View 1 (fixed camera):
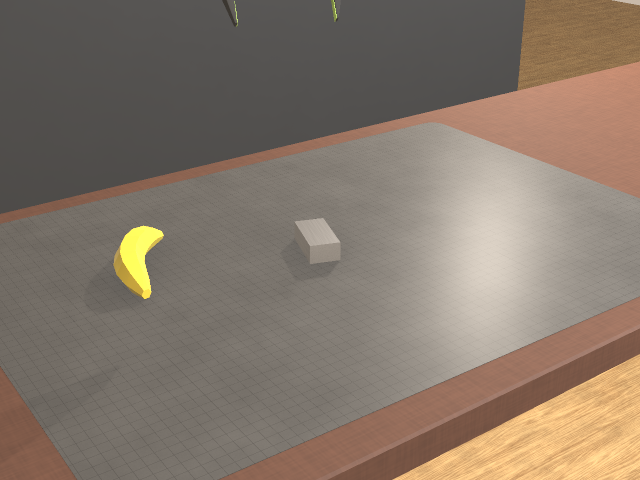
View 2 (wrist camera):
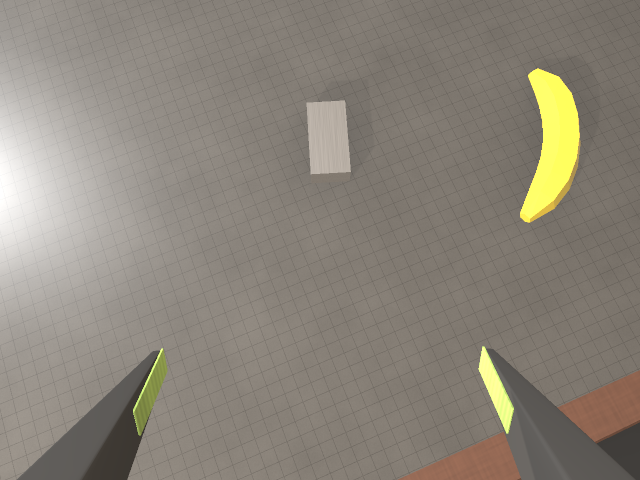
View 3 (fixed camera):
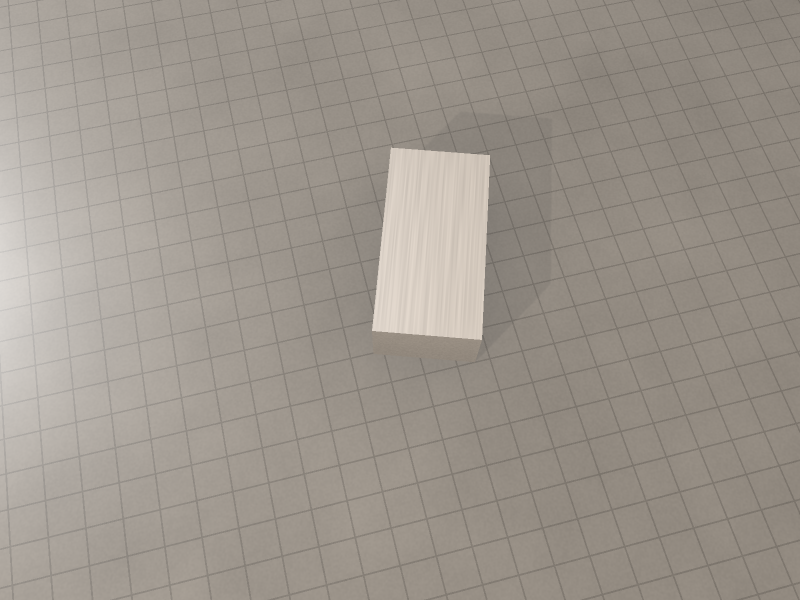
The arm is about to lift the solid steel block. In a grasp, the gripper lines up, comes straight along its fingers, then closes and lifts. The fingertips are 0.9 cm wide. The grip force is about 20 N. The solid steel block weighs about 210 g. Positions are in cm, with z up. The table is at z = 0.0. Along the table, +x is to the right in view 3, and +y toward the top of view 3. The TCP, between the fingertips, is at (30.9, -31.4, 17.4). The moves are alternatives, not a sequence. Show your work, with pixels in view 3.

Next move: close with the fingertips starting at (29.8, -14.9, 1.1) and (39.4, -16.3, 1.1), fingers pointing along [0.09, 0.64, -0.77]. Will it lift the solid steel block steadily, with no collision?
Open fingertips: (303, 200) and (652, 244)
Their height above the table: 1.1 cm
Way in: clear.
The fingers overlap it by 1.3 cm from their tips.
Width at the pads: 2.8 cm
Once gripped, the pads press on it head-on.
Weight: about 210 g
Center of mass: (432, 253)
The pads can hold that.
Answer: Yes.

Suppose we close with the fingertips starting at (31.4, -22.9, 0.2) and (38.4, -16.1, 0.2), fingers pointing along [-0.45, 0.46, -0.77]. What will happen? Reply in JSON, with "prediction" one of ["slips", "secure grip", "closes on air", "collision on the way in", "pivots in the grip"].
Open fingertips: (355, 494) and (606, 253)
Their height above the table: 0.2 cm
Way in: a finger hits the table at (362, 506).
Answer: {"prediction": "collision on the way in"}

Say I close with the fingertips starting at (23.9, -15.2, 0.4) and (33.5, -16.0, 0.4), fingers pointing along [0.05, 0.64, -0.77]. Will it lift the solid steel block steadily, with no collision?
Open fingertips: (95, 220) and (435, 246)
Their height above the table: 0.4 cm
Way in: a finger hits the solid steel block at (436, 279).
Answer: No.

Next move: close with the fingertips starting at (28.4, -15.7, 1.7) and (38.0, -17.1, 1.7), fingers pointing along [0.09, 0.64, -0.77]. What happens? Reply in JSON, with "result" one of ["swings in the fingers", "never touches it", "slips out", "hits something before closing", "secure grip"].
Open fingertips: (246, 214) and (610, 260)
Their height above the table: 1.7 cm
Way in: clear.
The fingers overlap it by 0.4 cm from their tips.
Width at the pads: 2.7 cm
Once gripped, the pads press on it head-on.
Weight: about 210 g
Center of mass: (432, 253)
The pads can hold that.
Answer: {"result": "secure grip"}

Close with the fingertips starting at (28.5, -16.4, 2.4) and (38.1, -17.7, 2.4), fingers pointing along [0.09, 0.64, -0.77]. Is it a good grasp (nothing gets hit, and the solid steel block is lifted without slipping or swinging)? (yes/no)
Open fingertips: (242, 223) and (623, 272)
Their height above the table: 2.4 cm
Way in: clear.
Between the pads: nothing. They close 0.5 cm short of it.
Answer: no
